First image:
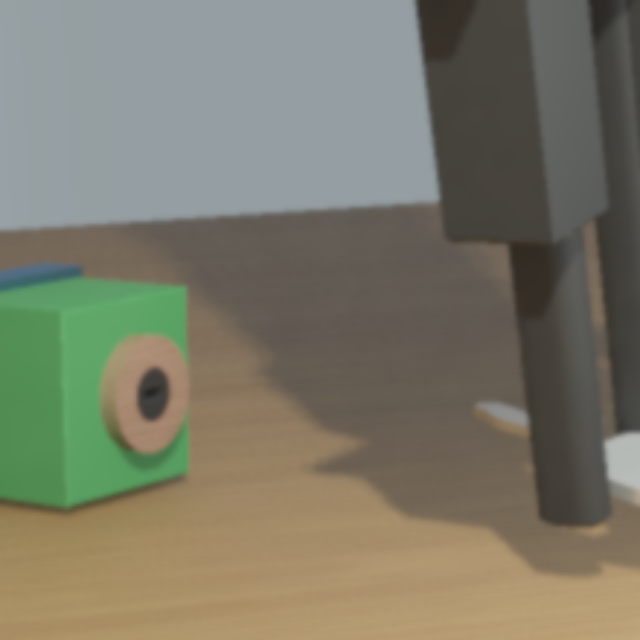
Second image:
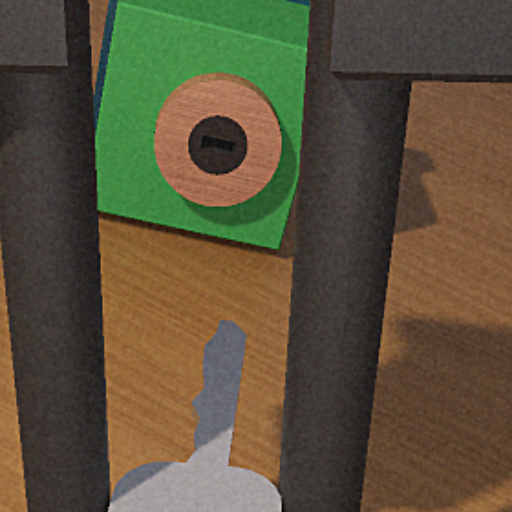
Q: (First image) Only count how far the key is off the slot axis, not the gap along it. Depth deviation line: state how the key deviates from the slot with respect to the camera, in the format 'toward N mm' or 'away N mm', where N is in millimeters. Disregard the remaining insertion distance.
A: toward 1 mm

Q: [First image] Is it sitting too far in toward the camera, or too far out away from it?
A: Too far in toward the camera

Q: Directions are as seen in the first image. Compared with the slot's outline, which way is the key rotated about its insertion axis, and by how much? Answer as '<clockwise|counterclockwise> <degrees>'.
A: counterclockwise 11.8

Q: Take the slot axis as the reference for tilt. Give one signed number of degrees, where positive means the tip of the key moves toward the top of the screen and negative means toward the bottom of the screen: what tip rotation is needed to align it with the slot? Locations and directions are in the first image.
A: -11.3

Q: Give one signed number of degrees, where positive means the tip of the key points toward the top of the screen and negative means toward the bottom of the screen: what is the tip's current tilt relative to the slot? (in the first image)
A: 11.3

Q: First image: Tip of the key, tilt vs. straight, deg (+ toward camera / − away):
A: -1.7°

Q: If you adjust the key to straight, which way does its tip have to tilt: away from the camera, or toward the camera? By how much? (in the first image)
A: Toward the camera, 1.7 degrees

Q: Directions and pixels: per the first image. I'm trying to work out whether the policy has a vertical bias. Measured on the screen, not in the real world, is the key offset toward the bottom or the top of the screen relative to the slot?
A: Top

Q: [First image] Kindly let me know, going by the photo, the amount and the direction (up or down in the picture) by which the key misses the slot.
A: Up, 5 mm

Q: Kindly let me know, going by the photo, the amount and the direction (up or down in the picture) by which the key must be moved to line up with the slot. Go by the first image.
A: Down, 5 mm
